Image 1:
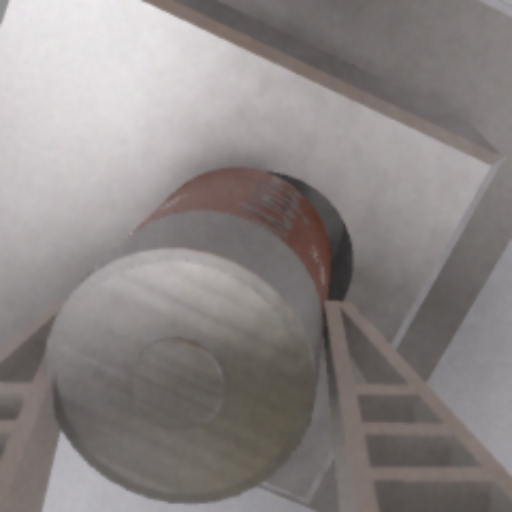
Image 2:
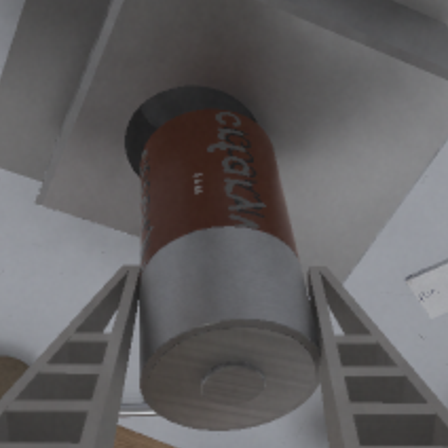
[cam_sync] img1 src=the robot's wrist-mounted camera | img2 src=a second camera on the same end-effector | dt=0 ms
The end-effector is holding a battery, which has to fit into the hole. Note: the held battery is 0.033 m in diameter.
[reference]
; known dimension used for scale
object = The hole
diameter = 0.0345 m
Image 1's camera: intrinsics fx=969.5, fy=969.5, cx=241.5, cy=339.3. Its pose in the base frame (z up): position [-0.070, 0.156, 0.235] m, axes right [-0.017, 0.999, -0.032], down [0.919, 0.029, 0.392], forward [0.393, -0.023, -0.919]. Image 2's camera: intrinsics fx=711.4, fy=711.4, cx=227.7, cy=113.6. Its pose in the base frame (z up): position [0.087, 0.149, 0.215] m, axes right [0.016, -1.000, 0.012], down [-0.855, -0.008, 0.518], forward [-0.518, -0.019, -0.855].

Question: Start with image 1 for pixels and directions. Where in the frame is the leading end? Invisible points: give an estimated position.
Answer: (238, 259)
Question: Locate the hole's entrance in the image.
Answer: (259, 263)
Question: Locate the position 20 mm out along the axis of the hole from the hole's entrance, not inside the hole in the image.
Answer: (257, 302)
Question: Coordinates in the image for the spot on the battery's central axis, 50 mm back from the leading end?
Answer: (193, 351)
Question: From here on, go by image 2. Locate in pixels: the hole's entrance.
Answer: (193, 145)
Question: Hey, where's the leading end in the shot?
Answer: (208, 162)
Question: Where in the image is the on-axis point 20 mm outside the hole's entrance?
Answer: (190, 195)
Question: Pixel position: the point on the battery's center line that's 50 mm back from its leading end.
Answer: (226, 329)
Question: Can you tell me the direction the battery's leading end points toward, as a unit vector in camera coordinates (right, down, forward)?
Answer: [-0.09, -0.58, 0.81]
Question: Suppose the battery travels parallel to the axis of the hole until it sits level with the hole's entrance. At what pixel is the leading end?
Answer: (208, 152)
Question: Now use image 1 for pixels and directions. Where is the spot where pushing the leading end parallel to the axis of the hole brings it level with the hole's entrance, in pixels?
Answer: (239, 252)
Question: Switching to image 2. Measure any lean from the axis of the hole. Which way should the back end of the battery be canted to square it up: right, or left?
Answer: It should be canted left.
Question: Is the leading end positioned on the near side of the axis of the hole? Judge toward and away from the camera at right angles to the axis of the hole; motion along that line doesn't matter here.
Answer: No
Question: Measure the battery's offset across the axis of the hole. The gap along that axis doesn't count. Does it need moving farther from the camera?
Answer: No.
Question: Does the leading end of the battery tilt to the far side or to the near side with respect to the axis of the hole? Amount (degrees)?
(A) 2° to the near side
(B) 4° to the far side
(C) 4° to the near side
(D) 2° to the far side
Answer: C
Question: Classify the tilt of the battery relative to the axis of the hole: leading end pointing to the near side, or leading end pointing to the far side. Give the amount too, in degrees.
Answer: Near side, 4°
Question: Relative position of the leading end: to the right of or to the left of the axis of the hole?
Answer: Right
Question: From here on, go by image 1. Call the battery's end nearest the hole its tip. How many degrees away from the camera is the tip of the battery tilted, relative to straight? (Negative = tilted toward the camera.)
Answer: 4°
